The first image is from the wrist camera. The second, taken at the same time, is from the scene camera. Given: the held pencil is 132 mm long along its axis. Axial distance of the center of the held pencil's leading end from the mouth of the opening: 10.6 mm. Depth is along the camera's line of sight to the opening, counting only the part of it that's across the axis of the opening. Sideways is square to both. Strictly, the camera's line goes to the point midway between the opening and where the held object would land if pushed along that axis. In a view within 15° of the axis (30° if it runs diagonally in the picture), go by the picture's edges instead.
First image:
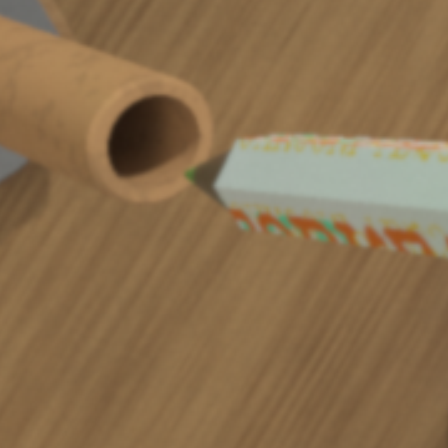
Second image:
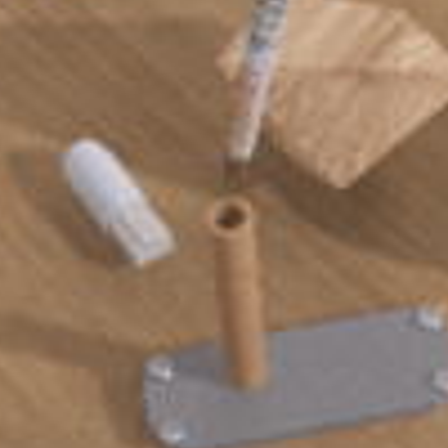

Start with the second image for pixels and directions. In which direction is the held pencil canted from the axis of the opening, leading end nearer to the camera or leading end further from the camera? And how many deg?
0°
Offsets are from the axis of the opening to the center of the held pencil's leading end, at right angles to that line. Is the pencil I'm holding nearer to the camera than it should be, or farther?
It's farther than it should be.
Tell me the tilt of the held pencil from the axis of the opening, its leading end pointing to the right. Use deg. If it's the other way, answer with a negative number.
-11
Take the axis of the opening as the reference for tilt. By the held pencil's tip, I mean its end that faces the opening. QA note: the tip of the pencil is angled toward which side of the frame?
Left
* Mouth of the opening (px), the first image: [154, 141]
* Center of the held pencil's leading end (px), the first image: [189, 174]
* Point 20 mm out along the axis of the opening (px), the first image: [277, 192]
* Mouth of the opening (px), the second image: [229, 216]
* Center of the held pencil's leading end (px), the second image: [228, 183]
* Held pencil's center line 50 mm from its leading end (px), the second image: [260, 50]
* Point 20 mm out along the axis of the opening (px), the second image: [224, 168]
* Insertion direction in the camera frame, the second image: [0.00, 0.54, 0.84]
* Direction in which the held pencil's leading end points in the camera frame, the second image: [-0.19, 0.56, 0.81]
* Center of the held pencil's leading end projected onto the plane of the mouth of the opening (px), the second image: [231, 208]
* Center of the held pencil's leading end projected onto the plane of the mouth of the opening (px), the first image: [127, 148]
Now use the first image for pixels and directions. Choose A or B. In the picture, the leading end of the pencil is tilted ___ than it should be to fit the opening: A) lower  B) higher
A
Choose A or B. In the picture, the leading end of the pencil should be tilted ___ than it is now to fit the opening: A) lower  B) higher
B
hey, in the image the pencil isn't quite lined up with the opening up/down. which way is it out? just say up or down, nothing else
down
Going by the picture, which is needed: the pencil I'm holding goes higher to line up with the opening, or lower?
higher
